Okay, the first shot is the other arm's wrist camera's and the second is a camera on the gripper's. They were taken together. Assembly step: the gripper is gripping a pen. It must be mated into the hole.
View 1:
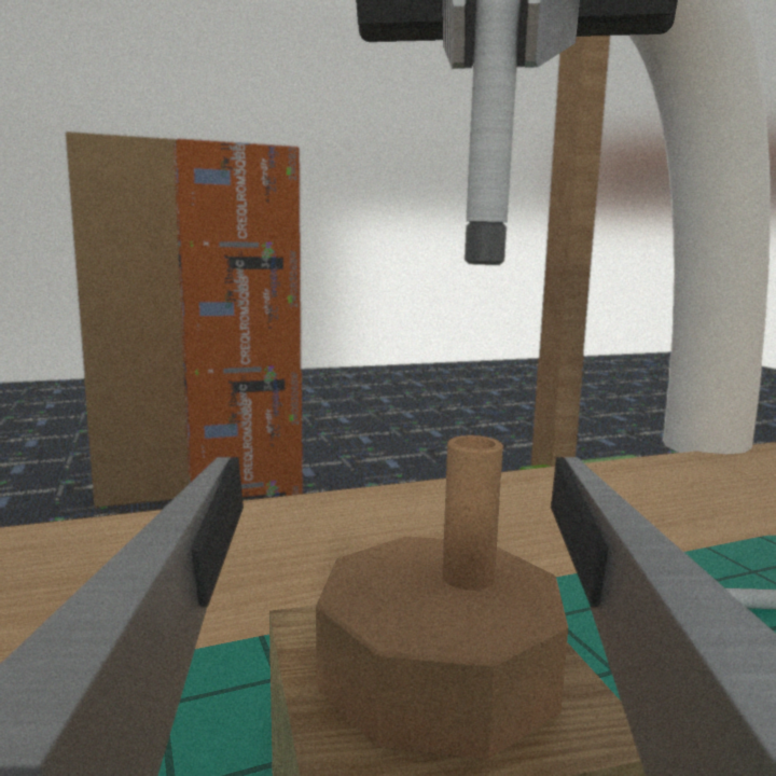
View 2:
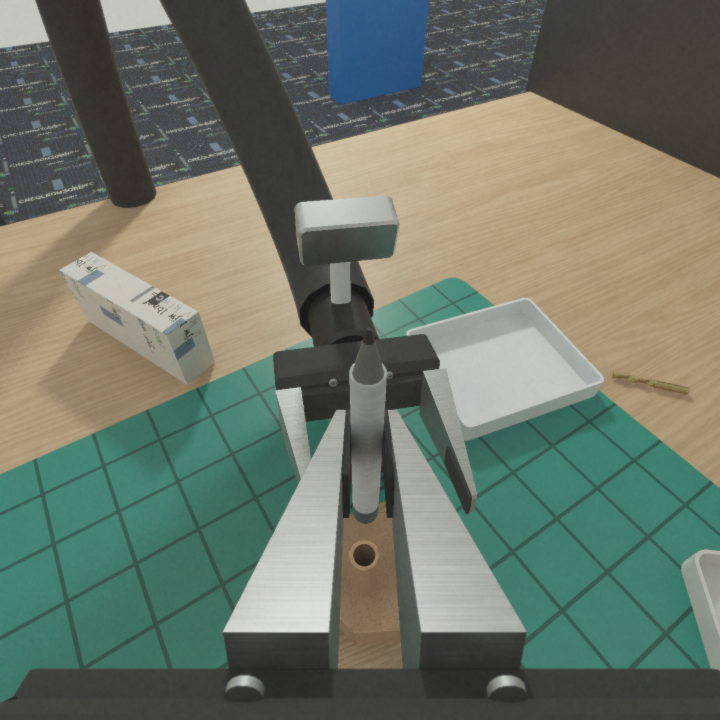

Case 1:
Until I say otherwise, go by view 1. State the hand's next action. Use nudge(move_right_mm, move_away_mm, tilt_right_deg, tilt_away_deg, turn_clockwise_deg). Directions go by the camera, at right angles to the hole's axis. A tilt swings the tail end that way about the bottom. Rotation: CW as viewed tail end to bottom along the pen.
nudge(0.0, 0.1, 0, 0, 0)
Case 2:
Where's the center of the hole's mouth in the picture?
[475, 442]
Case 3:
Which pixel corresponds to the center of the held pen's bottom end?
[484, 264]
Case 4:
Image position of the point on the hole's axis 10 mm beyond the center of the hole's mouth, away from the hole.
[477, 403]
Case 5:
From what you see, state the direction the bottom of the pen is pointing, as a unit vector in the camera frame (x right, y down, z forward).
[-0.03, 0.98, 0.21]
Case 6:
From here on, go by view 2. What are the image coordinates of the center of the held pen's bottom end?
[365, 512]
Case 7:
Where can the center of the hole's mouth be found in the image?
[364, 555]
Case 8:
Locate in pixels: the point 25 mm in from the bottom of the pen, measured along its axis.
[366, 480]
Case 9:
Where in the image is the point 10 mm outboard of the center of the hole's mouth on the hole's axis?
[364, 546]
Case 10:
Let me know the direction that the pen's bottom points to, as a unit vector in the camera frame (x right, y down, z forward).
[0.00, 0.67, 0.75]
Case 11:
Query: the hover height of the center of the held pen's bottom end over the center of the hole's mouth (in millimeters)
42.7
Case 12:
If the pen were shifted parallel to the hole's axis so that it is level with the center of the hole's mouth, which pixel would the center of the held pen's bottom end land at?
[364, 554]
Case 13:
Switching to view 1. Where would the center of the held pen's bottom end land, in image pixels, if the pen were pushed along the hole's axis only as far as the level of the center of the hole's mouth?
[475, 443]
